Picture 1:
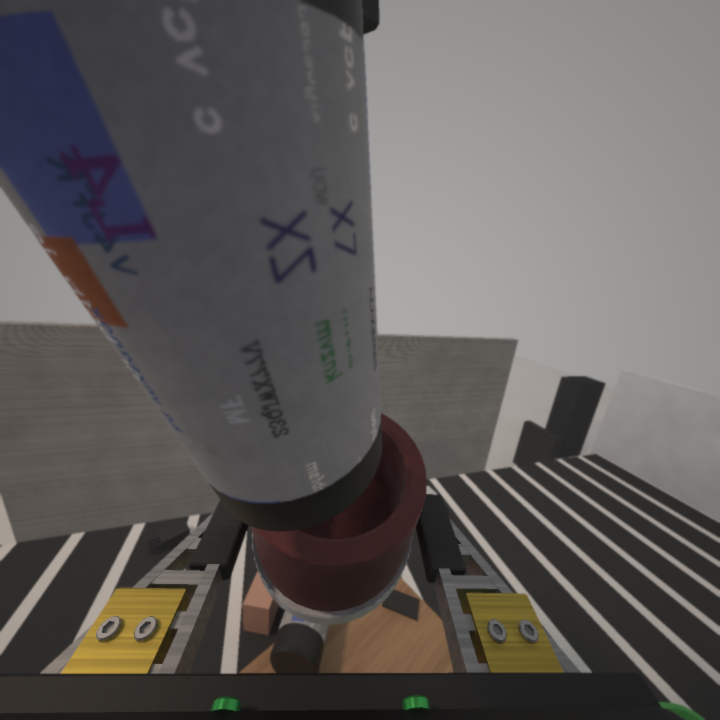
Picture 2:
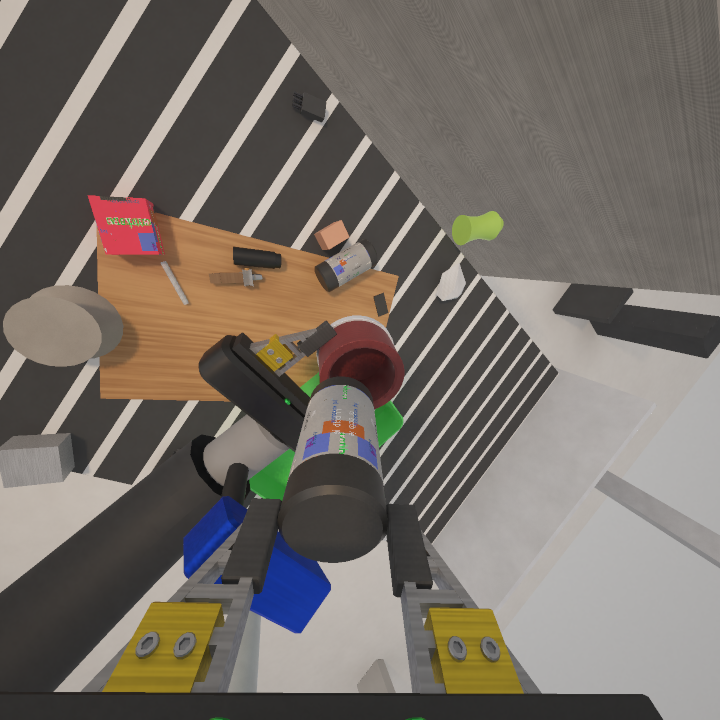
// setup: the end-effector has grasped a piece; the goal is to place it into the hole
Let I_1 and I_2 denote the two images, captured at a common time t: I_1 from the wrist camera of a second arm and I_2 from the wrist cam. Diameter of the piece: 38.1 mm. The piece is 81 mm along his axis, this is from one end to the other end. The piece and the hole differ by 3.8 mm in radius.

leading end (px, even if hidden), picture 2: (341, 403)
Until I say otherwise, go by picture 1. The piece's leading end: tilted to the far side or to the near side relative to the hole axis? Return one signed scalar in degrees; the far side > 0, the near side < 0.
+1
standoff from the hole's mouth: 23.2 mm
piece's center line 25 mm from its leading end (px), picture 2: (339, 428)
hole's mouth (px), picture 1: (337, 461)
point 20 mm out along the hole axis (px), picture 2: (367, 396)
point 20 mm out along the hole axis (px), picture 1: (340, 418)
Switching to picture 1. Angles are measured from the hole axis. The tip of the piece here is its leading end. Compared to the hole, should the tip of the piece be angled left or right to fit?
Left.
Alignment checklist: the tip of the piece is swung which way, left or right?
right
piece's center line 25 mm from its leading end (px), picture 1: (277, 367)
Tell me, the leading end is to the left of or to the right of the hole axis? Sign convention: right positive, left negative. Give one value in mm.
-9.6
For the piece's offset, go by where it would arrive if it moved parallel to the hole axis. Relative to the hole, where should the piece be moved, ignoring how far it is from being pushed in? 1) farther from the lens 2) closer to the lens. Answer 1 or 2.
1
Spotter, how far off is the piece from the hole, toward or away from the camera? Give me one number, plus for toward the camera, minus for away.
+13.4 mm
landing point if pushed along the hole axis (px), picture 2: (338, 381)
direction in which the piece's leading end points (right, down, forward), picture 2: [-0.02, -0.40, 0.92]
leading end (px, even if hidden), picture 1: (303, 449)
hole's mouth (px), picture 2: (362, 378)
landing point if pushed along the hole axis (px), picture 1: (305, 503)
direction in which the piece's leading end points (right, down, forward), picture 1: [0.08, 0.81, 0.58]
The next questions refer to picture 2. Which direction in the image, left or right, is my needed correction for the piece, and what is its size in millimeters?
Right, 16.4 mm
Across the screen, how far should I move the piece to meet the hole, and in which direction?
16.4 mm to the right
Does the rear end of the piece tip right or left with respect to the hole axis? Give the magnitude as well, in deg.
left, 6 degrees
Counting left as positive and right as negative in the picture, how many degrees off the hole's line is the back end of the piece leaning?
6°
